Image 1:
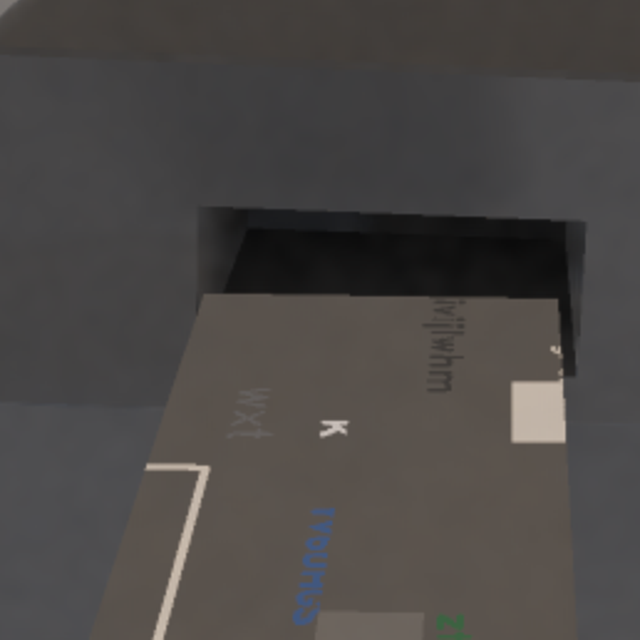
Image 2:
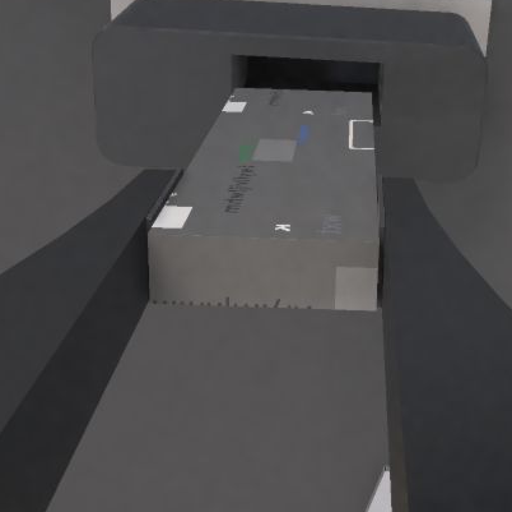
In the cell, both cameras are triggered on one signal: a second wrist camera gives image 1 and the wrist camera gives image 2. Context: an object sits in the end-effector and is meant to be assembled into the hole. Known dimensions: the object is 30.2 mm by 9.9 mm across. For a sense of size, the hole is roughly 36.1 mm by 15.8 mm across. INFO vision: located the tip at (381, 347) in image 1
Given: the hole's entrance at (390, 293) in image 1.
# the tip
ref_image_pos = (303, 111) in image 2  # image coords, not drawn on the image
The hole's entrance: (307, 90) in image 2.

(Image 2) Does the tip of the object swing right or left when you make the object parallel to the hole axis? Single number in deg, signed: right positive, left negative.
-1
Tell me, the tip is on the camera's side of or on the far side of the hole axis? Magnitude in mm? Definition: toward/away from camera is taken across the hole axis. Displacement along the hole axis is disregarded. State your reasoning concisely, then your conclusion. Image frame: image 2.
Image 2: tip at (303, 111), hole at (307, 90)
Image 1: tip at (381, 347), hole at (390, 293)
Let g be the gap along the axis, d the offset away from image 2's camera, and s the offset to the right in image 2
s ≈ 0.0 mm
In image 2 it looks 4.7 mm out along the axis: 0.31 g + 0.95 d = 4.7
In image 1 it looks 4.6 mm out along the axis: 0.41 g - 0.91 d - 0.03 s = 4.6
Solving: g = 12.9 mm, d = 0.7 mm
Answer: far side, 0.7 mm
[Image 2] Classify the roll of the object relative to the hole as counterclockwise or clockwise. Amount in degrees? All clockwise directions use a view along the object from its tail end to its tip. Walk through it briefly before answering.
Across its tip, its midline runs from (236, 109) to (370, 114)
Matched to the hole, that would run from (236, 107) to (370, 115)
So it's rolled about 1° counterclockwise
Answer: counterclockwise, 1 deg
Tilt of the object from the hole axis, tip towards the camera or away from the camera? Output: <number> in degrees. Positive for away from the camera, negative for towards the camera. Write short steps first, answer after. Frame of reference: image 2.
If it were straight, the object would be seen about 20° from end-on
It's seen about 15° from end-on
Its tail end leans 20 - 15 = 5° towards the camera, so its tip points away from the camera
Answer: 5
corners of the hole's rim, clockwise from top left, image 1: (197, 205), (586, 221), (577, 377), (195, 364)
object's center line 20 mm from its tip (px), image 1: (363, 488)
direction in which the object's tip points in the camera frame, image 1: [-0.03, -0.30, 0.96]
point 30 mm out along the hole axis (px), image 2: (298, 136)
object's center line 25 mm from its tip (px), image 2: (295, 143)
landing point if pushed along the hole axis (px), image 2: (306, 93)
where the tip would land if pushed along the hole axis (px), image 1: (391, 285)
